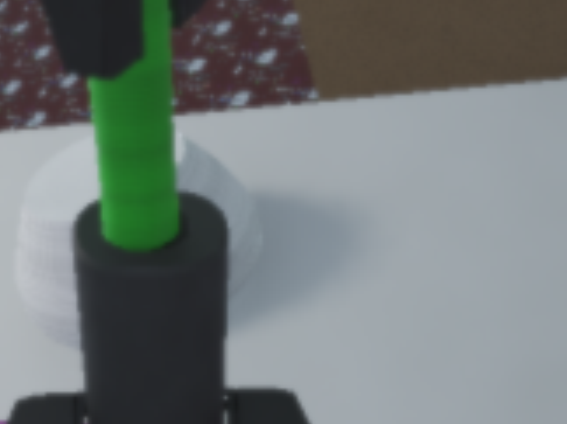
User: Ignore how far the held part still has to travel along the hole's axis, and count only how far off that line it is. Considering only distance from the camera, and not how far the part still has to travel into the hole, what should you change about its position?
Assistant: Move it farther from the camera
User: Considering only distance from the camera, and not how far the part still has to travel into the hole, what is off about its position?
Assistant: It is too close to the camera
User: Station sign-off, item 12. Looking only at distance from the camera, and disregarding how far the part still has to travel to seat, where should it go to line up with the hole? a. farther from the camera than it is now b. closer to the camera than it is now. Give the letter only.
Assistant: a
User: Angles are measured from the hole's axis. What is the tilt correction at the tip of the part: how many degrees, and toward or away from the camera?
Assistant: 5.9° away from the camera
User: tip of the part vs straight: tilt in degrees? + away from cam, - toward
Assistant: -5.9°
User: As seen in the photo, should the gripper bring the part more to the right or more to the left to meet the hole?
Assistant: It should bring it more to the right.
